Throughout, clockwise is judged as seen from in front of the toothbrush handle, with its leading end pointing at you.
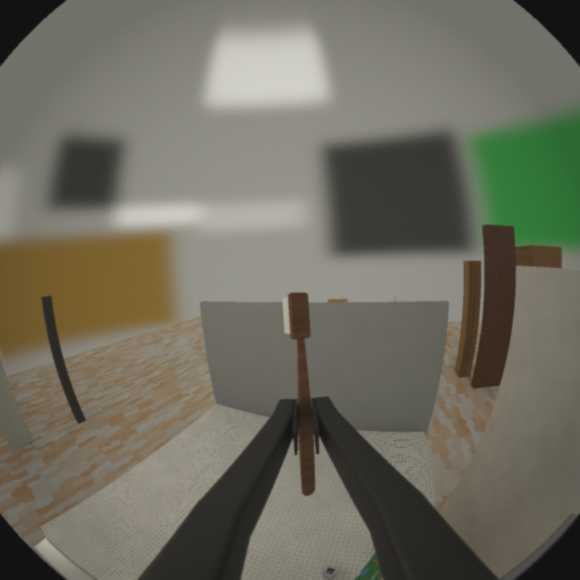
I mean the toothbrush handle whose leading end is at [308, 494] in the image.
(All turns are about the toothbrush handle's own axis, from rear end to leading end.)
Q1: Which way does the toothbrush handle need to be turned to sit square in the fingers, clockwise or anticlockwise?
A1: anticlockwise
